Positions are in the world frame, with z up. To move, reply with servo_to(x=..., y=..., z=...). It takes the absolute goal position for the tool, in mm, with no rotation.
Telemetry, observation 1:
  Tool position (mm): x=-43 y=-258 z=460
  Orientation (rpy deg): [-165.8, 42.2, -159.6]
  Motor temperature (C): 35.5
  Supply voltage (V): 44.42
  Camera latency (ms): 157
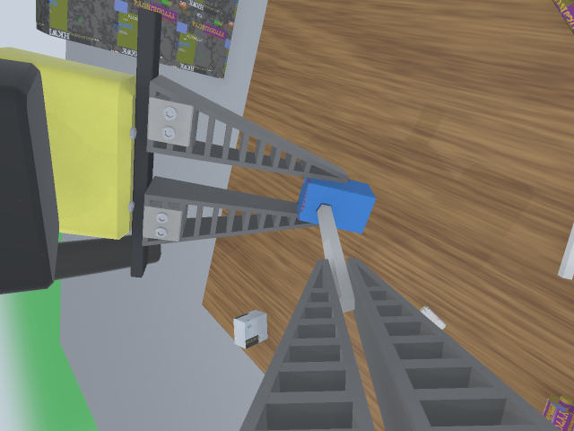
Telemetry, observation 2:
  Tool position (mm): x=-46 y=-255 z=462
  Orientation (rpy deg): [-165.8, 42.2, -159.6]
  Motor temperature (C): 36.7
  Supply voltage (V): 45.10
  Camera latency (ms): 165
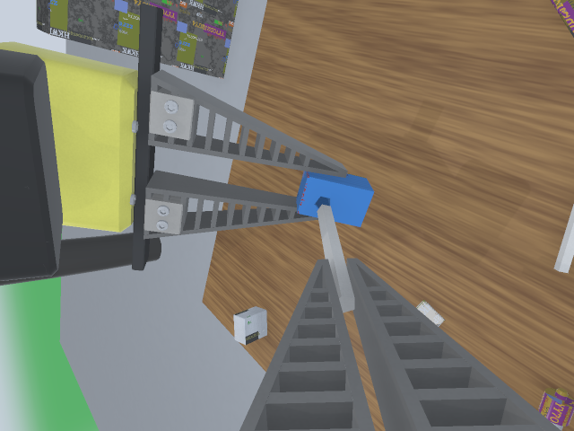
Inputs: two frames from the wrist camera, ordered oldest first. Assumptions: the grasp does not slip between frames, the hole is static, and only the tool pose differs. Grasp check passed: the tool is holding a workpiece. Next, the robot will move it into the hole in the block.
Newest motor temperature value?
36.7 C
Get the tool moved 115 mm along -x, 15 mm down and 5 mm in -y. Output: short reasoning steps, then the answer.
Now at x=-46 y=-255 z=462
Move by x=-115 y=-5 z=-15
x: -46 - 115 = -161
y: -255 - 5 = -260
z: 462 - 15 = 447
=> servo_to(x=-161, y=-260, z=447)
